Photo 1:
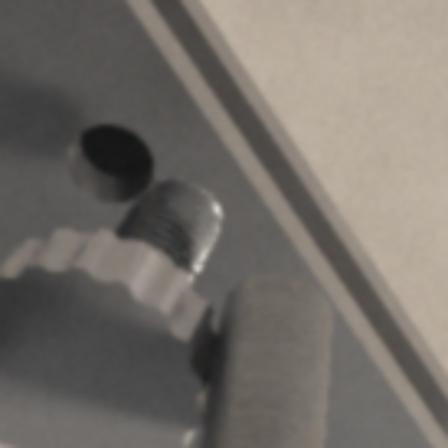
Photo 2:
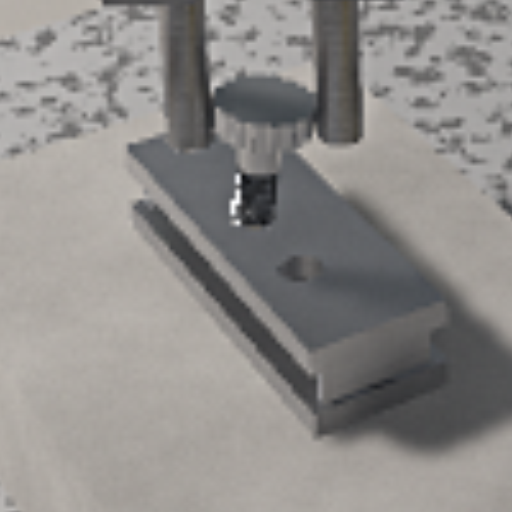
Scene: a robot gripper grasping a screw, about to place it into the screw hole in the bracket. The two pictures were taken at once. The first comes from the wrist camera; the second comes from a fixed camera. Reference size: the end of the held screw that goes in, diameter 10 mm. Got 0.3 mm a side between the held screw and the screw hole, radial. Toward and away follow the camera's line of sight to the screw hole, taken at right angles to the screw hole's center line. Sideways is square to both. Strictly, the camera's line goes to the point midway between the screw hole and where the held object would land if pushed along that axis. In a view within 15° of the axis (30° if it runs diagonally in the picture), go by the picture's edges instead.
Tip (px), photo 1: (180, 215)
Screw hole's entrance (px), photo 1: (110, 164)
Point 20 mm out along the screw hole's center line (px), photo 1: (77, 241)
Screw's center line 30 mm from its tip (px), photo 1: (86, 363)
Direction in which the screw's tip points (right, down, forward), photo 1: [0.16, -0.47, 0.87]
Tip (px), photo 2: (252, 219)
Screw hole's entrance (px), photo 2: (301, 268)
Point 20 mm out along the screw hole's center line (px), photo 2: (296, 198)
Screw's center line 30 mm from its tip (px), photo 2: (264, 109)
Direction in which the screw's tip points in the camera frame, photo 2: [-0.16, 0.89, 0.43]
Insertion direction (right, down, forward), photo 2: [-0.01, 0.89, 0.46]
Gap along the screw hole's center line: 15.0 mm
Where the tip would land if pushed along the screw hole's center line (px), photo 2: (257, 271)
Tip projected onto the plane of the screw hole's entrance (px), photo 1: (197, 159)

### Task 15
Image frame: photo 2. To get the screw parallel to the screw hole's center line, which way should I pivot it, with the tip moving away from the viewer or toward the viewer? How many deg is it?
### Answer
0 degrees

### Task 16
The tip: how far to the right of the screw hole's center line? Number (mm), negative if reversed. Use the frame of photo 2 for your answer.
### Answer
-10.6

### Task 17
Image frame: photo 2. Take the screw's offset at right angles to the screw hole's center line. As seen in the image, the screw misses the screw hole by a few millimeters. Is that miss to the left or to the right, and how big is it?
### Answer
To the left, 10.6 mm

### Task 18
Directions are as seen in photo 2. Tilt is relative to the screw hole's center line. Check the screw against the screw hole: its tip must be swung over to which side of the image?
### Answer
Right

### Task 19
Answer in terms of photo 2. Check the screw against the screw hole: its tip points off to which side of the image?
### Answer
Left

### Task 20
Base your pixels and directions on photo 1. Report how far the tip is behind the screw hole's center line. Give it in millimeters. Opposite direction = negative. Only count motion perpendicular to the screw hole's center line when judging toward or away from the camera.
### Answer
-4.7

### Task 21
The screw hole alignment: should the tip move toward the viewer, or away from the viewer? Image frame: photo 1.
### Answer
Away
